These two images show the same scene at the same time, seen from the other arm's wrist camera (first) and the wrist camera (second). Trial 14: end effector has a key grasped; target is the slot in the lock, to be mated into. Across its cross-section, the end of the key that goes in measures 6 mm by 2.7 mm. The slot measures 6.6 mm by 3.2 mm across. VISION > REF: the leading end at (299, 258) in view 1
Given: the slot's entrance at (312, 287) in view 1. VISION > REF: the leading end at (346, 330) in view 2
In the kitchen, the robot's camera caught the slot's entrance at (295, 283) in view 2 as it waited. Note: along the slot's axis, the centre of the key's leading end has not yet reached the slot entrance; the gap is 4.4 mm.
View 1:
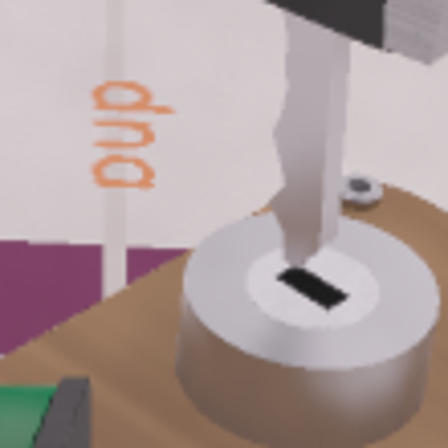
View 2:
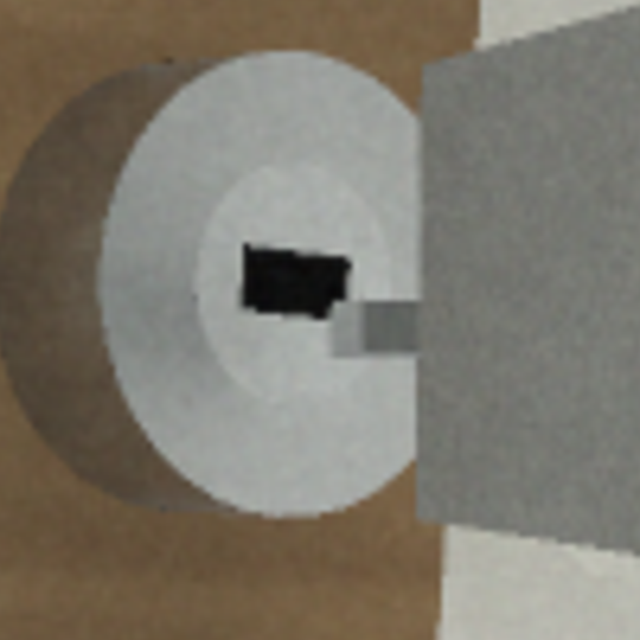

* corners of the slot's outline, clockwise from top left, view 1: (273, 277), (296, 263), (351, 297), (328, 311)
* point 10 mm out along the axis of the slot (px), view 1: (324, 197)
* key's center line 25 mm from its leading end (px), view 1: (314, 13)
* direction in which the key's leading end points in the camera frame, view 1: [-0.06, 0.87, 0.50]
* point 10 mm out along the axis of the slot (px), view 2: (423, 280)
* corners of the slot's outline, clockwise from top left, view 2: (243, 244), (350, 258), (346, 322), (239, 310)
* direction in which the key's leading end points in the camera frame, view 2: [-0.62, 0.01, 0.78]
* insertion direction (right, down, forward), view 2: [-0.67, 0.01, 0.74]
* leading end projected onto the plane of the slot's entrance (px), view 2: (291, 330)
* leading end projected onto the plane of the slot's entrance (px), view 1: (294, 297)
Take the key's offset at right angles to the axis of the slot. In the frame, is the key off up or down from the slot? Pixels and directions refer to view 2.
down
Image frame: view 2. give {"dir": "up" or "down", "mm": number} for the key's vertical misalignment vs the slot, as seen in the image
{"dir": "down", "mm": 2.3}
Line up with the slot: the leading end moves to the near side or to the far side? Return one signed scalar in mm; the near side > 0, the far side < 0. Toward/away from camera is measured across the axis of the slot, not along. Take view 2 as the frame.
-0.3
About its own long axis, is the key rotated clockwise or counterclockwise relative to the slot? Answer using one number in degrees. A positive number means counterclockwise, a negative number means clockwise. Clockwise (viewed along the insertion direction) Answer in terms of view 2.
+4
